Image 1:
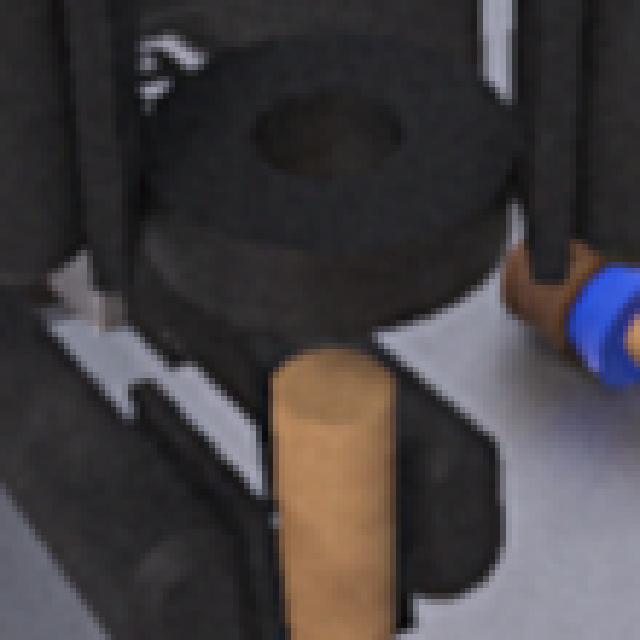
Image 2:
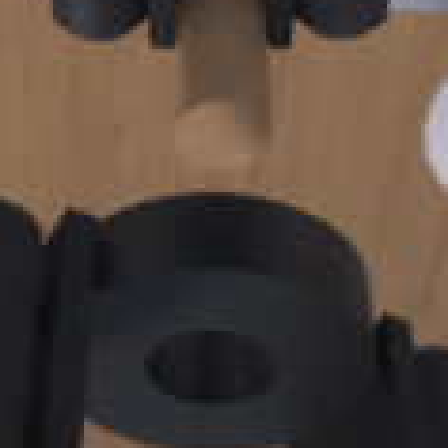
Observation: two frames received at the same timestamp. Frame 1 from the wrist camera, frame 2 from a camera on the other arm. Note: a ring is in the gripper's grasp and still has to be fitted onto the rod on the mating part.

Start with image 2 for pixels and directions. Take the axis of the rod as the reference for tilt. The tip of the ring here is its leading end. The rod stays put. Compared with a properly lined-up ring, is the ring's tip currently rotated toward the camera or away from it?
The tip is rotated 4° toward the camera.

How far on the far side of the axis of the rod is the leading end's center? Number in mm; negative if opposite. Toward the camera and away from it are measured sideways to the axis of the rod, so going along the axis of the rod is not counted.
1

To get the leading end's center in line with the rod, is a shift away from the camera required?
no

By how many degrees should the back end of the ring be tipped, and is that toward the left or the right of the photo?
2°, toward the right.

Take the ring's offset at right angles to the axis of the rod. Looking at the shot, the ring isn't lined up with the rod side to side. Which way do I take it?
Right

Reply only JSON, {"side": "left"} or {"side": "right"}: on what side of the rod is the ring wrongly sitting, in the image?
{"side": "left"}
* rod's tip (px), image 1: (332, 385)
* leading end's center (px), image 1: (329, 221)
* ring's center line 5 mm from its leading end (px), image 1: (327, 144)
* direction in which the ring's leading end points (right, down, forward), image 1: [0.03, 0.81, 0.59]
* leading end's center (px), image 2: (214, 289)
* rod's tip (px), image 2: (223, 136)
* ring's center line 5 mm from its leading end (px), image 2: (212, 359)
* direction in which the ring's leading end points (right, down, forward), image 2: [0.01, -0.65, 0.76]
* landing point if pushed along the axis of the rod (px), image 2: (213, 150)
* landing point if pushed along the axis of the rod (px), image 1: (333, 402)
